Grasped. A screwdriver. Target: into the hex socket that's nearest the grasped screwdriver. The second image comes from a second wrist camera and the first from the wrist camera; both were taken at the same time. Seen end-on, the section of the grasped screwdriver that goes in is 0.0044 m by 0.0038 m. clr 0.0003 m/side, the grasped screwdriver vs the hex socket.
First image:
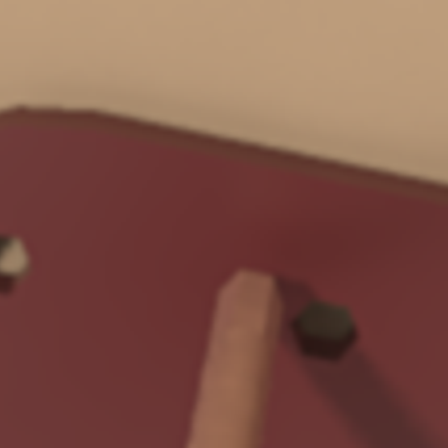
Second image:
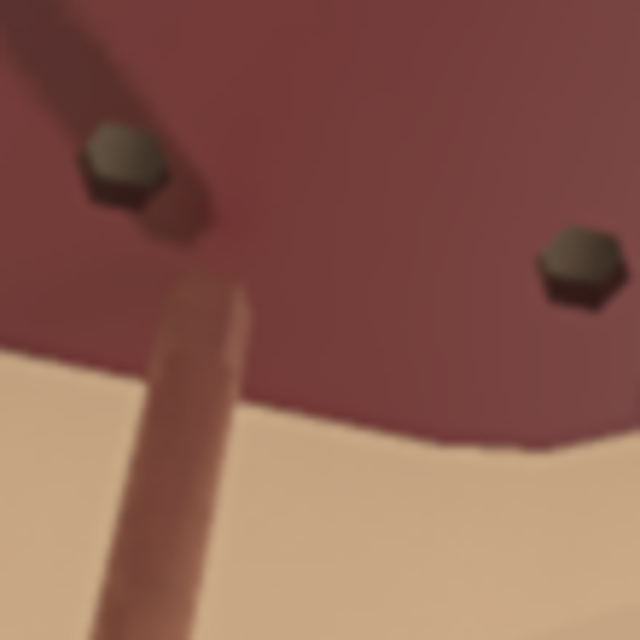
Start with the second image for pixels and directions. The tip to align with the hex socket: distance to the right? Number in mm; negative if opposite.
-5.8
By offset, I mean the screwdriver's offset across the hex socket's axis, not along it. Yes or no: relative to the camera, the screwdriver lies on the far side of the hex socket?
Yes
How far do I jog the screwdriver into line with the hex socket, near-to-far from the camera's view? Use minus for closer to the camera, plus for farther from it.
-3.8 mm
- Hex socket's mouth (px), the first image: (324, 331)
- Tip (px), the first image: (251, 296)
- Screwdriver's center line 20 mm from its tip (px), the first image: (228, 423)
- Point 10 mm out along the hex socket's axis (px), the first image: (317, 391)
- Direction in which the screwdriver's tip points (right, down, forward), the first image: [0.02, -0.46, 0.89]
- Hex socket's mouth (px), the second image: (123, 169)
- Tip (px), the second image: (209, 305)
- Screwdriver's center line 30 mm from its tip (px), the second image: (153, 578)
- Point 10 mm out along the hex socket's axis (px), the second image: (102, 246)
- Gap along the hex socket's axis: 5.5 mm
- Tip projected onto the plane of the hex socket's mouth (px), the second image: (218, 262)
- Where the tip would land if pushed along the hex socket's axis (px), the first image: (257, 265)
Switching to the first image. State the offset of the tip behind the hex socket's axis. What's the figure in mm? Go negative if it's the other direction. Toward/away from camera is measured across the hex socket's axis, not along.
-4.2
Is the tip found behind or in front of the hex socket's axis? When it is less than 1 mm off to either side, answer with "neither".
In front
